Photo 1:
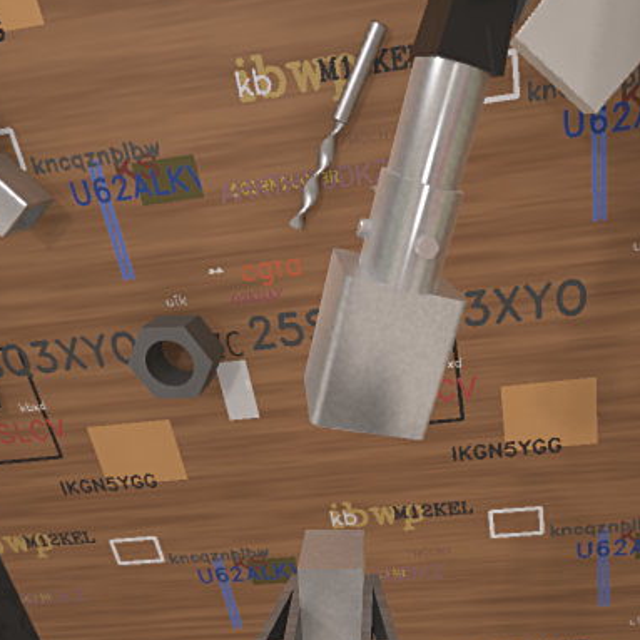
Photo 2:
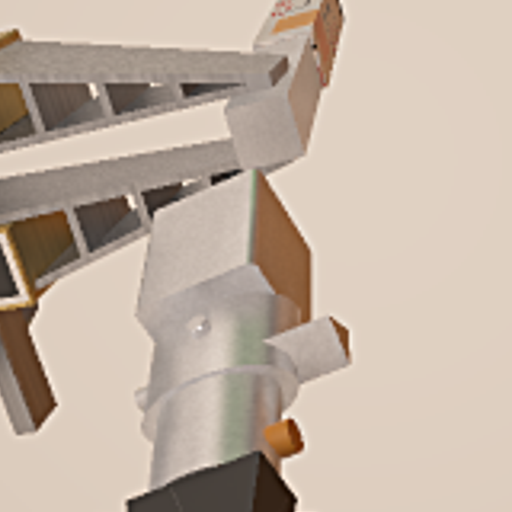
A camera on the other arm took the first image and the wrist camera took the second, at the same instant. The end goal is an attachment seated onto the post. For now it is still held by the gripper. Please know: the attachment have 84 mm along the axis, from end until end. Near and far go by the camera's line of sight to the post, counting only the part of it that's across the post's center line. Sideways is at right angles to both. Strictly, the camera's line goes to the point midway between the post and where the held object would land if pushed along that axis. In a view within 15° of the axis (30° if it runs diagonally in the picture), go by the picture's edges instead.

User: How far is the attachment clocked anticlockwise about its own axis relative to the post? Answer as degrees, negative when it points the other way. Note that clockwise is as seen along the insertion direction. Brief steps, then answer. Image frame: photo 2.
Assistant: Across its leading end, its midline runs from (180, 256) to (287, 211)
Matched to the post, that would run from (176, 247) to (291, 219)
So it's rolled about 11° anticlockwise
=> 11

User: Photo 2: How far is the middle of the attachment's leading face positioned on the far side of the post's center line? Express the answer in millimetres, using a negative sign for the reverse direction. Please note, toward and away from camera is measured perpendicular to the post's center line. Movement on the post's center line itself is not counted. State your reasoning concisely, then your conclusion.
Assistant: Photo 2: leading end at (233, 233), post at (264, 133)
Photo 1: leading end at (360, 407), post at (332, 548)
Let g be the gap along the axis, d the offset away from photo 2's camera, and s the offset to the right in photo 2
s ≈ 1.1 mm
In photo 2 it looks 16.4 mm out along the axis: 0.31 g + 0.95 d - 0.01 s = 16.4
In photo 1 it looks 22.8 mm out along the axis: 0.79 g - 0.41 d + 0.45 s = 22.8
Solving: g = 31.8 mm, d = 6.9 mm
=> 6.9

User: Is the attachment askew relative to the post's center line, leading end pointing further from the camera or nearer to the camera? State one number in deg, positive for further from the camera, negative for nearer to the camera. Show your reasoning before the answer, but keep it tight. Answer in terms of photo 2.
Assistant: Leading end at (233, 233)
50 mm back along its center line: (213, 476)
If it were straight, that would be at (175, 392)
The difference has a component of 73.7 px further from the camera
At about 7.41 px/mm, that's 73.7 / 7.41 = 9.9 mm
Its tail end leans asin(9.9 / 50) = 11° that way, so its leading end points nearer to the camera
=> -11

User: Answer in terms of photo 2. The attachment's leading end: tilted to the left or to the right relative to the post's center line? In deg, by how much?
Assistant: left, 9 deg
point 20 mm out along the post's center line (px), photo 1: (328, 458)
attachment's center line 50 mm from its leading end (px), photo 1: (444, 96)
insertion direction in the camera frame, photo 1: [-0.01, 0.92, 0.38]
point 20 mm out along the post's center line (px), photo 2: (251, 168)
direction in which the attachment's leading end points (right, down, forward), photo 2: [-0.04, -0.53, 0.85]
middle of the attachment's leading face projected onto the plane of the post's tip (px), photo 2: (257, 169)
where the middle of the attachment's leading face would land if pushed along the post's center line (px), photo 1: (363, 558)

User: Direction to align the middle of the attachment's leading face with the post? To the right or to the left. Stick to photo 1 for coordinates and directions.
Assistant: left
